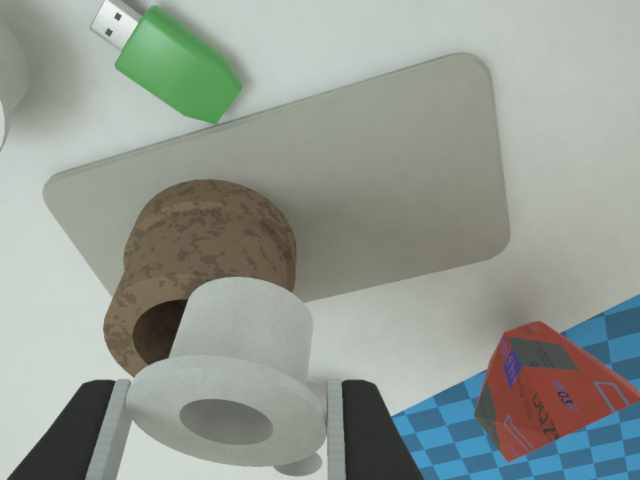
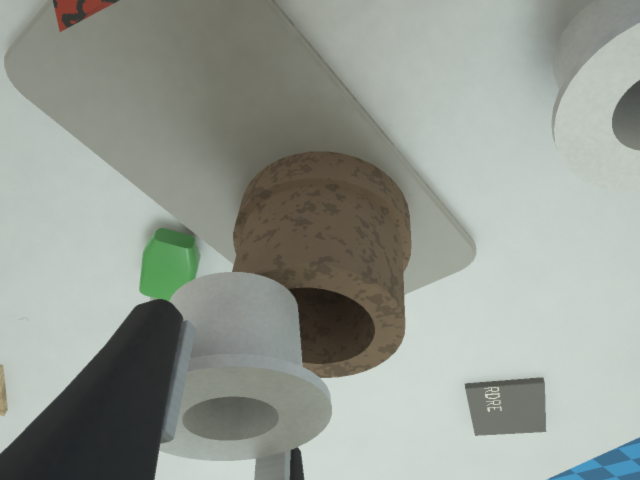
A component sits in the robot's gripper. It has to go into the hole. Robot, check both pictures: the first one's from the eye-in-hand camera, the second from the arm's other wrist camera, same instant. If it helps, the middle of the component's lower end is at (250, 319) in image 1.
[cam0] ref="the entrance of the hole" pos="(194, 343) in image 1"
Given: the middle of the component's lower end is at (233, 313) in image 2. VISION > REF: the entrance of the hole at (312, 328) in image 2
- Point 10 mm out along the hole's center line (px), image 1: (184, 384)
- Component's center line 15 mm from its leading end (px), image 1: (233, 392)
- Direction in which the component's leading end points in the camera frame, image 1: [0.10, -0.70, 0.71]
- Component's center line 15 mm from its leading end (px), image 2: (231, 388)
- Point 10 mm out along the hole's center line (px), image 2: (307, 373)
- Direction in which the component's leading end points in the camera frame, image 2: [-0.08, -0.72, 0.69]
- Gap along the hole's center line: 3.5 mm
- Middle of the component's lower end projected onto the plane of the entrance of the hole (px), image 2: (237, 299)
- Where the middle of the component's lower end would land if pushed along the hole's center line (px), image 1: (251, 306)
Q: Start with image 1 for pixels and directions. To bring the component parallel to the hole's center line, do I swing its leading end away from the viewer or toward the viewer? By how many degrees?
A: Away, 9°
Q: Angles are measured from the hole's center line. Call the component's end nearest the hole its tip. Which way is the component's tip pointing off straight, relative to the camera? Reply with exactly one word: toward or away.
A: toward
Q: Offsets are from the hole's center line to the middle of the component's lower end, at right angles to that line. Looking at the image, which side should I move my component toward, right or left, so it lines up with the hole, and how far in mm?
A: Left, 9.7 mm
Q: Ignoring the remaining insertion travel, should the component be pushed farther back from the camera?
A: Yes.
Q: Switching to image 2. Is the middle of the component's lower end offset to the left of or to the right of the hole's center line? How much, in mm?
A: Left, 15.1 mm
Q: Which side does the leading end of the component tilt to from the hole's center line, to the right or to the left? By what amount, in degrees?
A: Left, 10°
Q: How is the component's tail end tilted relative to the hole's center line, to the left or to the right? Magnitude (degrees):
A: Right, 10°
